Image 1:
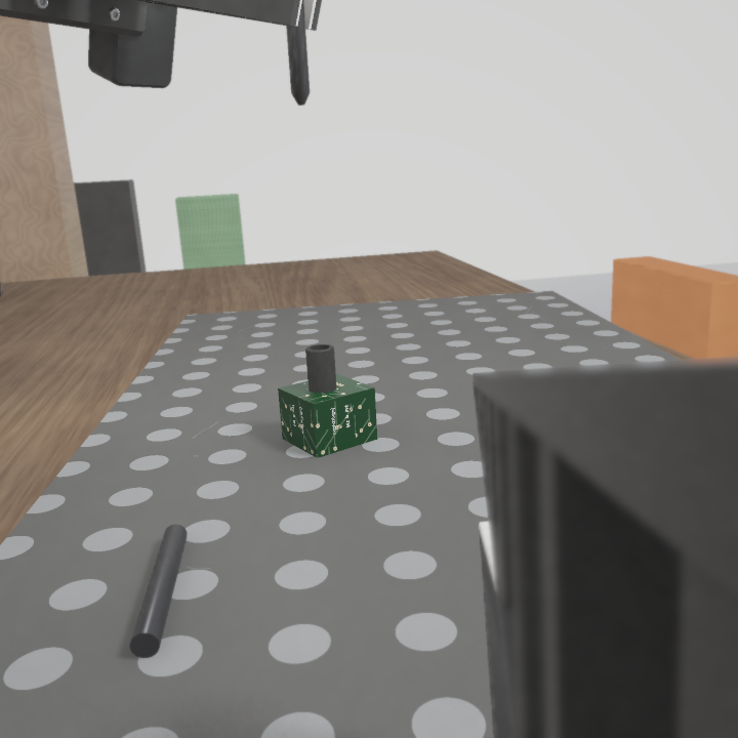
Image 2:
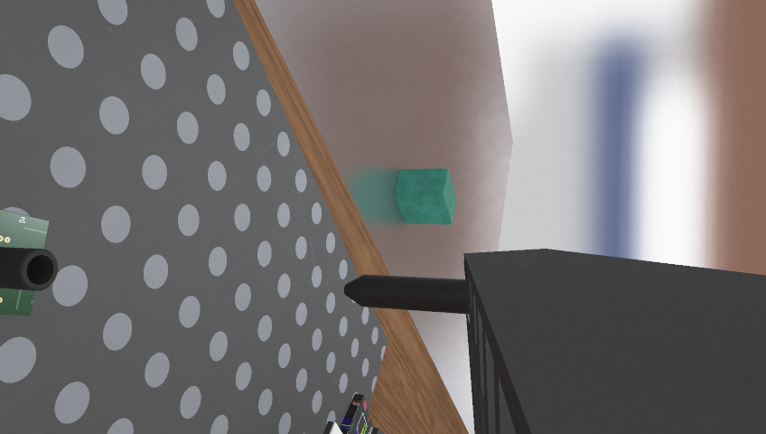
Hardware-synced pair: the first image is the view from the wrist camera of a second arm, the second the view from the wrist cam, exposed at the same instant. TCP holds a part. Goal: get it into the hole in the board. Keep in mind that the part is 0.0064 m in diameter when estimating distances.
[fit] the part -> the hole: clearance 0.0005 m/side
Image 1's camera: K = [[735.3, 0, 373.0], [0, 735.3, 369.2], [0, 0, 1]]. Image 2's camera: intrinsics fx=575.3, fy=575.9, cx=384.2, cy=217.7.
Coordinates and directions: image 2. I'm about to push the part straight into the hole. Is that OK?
Yes. It's lined up and straight, so guide it straight in.
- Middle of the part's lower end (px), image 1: (301, 105)
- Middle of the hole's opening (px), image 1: (319, 347)
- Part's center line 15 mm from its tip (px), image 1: (298, 57)
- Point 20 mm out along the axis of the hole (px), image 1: (315, 293)
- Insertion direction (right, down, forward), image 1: [0.05, 0.96, 0.28]
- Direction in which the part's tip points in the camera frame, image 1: [0.05, 0.96, 0.27]
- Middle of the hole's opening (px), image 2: (40, 269)
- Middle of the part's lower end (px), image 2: (346, 289)
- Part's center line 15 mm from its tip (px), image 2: (418, 293)
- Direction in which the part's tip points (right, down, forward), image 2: [-0.94, -0.01, 0.35]
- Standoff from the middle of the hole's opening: 84.1 mm
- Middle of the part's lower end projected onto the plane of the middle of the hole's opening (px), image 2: (40, 270)
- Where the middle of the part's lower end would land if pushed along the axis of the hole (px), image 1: (319, 347)
